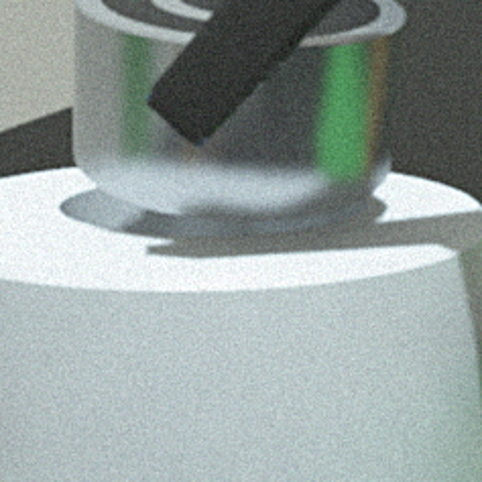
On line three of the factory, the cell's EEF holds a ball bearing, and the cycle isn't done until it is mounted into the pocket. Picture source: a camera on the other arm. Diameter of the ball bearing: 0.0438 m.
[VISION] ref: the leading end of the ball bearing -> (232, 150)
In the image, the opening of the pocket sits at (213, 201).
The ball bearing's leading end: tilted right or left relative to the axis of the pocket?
left

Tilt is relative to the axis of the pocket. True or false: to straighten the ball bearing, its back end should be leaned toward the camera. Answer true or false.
false

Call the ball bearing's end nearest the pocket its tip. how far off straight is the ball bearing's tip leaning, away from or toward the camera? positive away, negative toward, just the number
+14°

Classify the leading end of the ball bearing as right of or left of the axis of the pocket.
right

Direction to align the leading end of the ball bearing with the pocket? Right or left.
left

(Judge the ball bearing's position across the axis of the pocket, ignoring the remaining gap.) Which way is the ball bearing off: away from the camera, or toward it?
toward

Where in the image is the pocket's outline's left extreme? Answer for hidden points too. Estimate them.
(60, 202)

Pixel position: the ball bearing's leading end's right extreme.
(387, 156)

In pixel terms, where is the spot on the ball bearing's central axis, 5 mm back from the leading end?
(234, 117)

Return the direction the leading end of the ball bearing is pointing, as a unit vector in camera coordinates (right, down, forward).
[-0.06, 0.95, 0.30]

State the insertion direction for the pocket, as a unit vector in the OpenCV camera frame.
[0.00, 1.00, 0.06]

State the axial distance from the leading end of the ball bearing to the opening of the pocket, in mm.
8 mm

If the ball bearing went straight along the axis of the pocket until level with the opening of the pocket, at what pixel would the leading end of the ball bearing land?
(233, 209)
